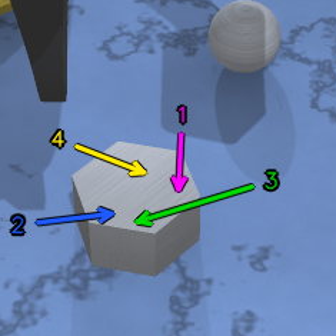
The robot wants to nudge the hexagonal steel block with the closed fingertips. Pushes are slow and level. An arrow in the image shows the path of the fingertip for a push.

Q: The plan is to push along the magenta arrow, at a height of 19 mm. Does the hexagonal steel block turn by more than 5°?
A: Yes.

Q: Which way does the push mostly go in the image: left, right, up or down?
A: down

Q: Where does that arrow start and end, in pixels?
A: From (181, 134) to (178, 189)
